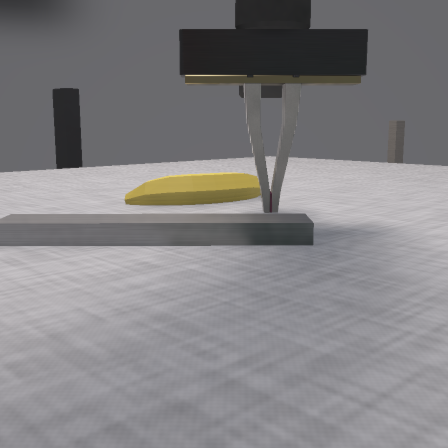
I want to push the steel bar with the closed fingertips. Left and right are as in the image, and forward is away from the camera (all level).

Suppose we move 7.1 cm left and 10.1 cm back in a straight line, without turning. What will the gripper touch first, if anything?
The steel bar
